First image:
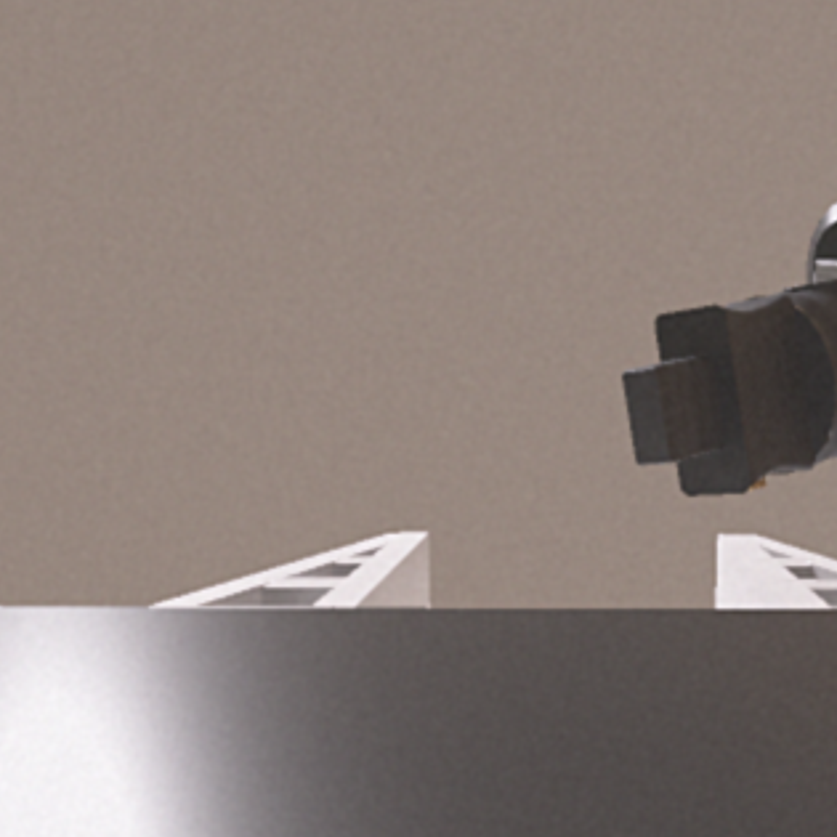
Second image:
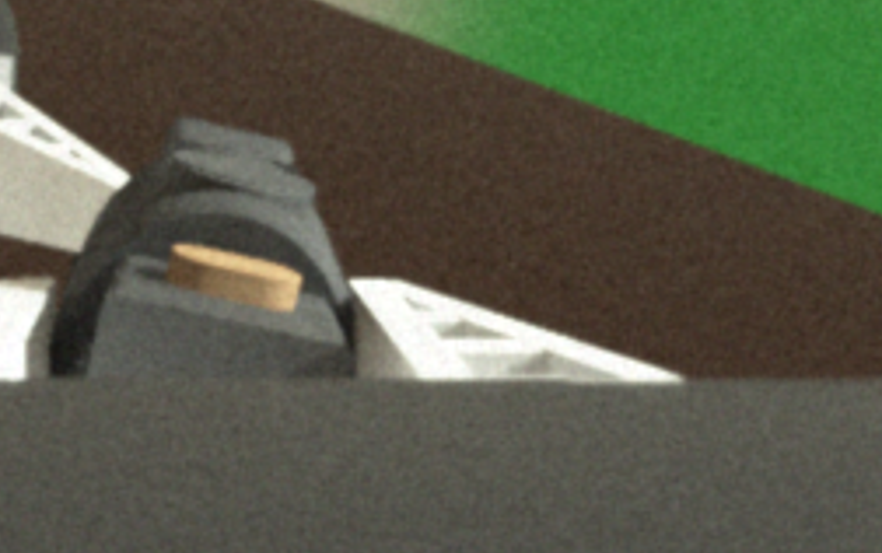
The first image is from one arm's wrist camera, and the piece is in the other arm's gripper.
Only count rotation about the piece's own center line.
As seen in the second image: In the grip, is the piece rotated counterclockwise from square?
no
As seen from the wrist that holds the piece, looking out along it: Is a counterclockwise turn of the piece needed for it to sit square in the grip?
yes
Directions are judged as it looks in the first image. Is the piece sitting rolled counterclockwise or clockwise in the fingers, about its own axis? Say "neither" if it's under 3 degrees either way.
counterclockwise
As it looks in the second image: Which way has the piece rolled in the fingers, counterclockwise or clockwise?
clockwise
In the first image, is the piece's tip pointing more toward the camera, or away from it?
toward
